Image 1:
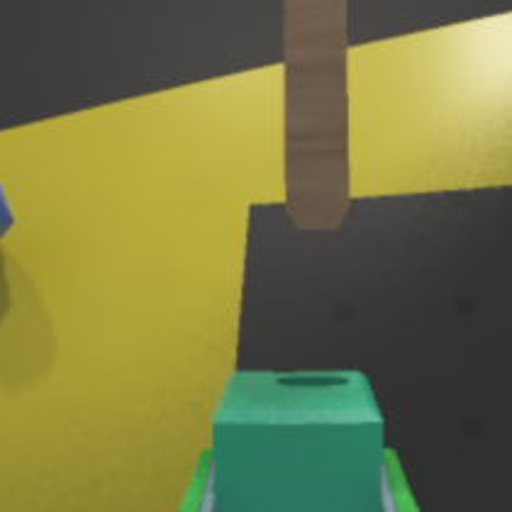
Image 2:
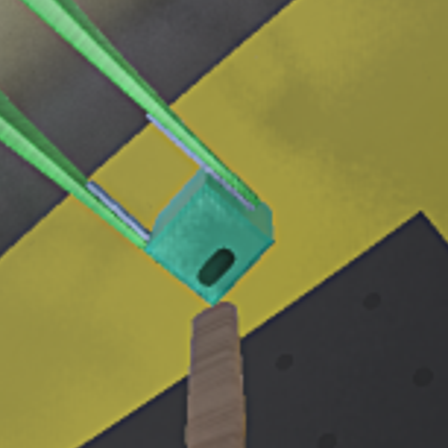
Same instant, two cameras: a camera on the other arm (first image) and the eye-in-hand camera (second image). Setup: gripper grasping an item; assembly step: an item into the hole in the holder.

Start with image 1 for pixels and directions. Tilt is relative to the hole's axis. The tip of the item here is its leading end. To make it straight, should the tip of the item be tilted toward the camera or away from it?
The tip should be tilted 3° away from the camera.

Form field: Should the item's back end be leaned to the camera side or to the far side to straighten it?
The back end should be leaned 3° to the camera side.

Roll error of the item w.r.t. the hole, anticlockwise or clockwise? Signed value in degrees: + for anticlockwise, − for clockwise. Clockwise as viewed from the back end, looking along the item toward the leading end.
-22

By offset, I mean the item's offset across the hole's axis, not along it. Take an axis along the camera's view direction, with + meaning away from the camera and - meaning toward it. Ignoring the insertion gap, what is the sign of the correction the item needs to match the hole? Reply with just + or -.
-

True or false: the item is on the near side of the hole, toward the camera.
False
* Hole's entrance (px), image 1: (312, 381)
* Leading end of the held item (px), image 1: (317, 229)
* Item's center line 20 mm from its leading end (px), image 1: (316, 118)
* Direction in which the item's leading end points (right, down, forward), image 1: [0.01, 0.99, -0.15]
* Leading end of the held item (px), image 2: (214, 310)
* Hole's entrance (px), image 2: (216, 267)
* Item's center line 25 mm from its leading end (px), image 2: (215, 355)
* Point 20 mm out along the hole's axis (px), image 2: (213, 292)
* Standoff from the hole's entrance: 28 mm
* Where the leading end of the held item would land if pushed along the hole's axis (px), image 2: (218, 273)
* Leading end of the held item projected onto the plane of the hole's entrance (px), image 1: (317, 378)

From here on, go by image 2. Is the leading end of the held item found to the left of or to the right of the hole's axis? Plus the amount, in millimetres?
Right, 1 mm
